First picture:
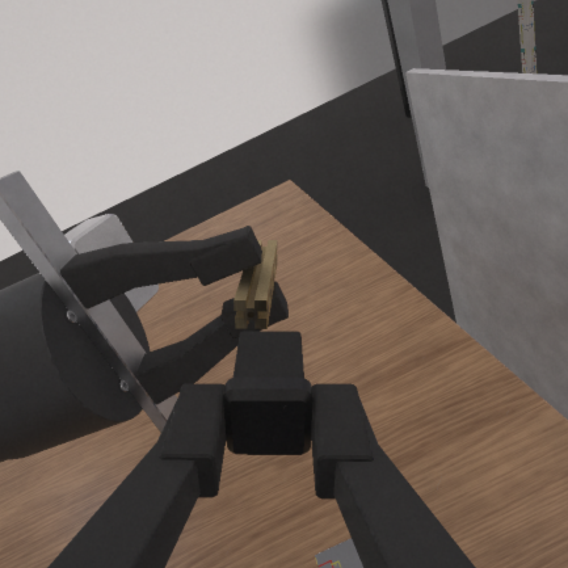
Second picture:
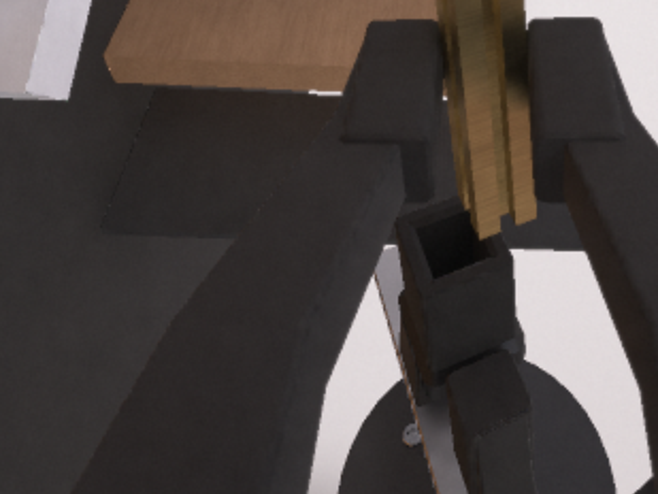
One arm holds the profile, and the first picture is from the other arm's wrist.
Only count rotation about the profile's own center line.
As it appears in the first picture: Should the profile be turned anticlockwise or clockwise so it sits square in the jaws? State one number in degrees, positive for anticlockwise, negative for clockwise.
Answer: 23
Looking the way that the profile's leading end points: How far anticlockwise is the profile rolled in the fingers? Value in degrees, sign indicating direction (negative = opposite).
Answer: 23
